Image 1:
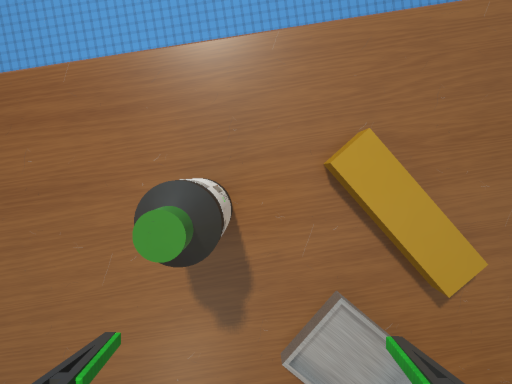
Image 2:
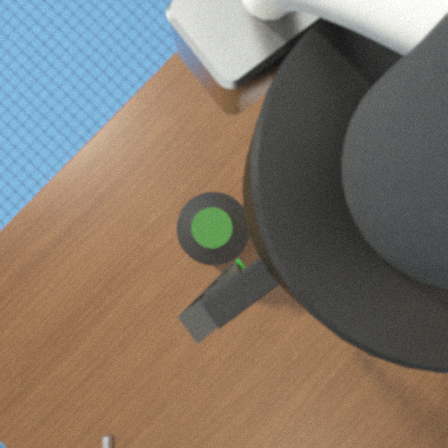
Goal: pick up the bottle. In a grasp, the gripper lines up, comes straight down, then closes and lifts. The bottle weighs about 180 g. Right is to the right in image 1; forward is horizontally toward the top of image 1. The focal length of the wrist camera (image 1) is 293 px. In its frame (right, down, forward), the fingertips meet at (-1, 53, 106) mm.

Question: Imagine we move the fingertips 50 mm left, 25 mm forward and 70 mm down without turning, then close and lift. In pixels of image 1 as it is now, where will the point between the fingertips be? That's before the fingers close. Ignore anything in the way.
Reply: (169, 231)

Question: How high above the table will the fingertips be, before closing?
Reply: 101 mm

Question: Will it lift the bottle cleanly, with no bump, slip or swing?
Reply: Yes

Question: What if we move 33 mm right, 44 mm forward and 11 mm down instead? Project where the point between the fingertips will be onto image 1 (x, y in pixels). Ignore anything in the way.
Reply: (339, 215)

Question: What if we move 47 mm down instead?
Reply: (254, 289)

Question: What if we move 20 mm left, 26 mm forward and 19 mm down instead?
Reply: (205, 254)

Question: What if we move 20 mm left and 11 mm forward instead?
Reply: (196, 310)

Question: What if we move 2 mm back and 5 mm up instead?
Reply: (253, 353)

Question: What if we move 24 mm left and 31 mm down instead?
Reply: (202, 302)

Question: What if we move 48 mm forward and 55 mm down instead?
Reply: (254, 195)

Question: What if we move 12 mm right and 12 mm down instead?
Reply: (284, 323)
